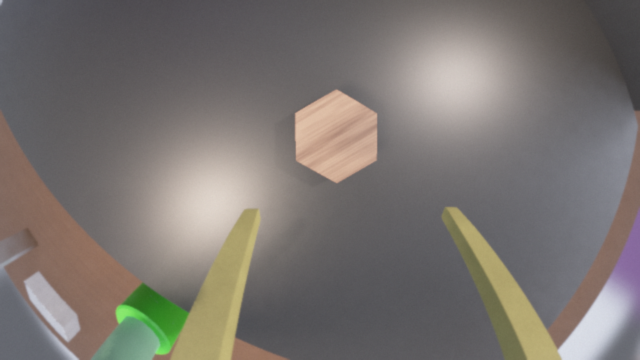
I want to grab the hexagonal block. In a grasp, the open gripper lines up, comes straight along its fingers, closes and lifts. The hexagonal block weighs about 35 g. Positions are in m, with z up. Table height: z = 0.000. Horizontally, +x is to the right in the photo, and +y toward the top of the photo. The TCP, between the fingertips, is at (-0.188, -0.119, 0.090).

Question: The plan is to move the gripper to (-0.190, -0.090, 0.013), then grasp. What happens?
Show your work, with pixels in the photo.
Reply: Open fingertips: (279, 138) and (393, 140)
Their height above the table: 0.013 m
Way in: clear.
The fingers overlap it by 0.010 m from their tips.
Width at the pads: 0.055 m
Once gripped, the pads press on it head-on.
Weight: about 35 g
Center of mass: (335, 136)
The pads can hold that.
Answer: It's held firmly, and lifts cleanly.

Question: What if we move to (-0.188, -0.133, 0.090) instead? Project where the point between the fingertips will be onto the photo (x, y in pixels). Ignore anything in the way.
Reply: (355, 243)

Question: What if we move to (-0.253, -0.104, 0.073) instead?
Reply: (220, 173)

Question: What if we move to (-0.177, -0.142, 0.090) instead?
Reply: (379, 258)

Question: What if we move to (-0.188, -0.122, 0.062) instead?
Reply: (348, 201)

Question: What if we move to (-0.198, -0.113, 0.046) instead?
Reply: (329, 178)

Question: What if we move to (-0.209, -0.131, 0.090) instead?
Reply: (308, 241)

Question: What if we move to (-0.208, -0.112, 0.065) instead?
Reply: (310, 185)
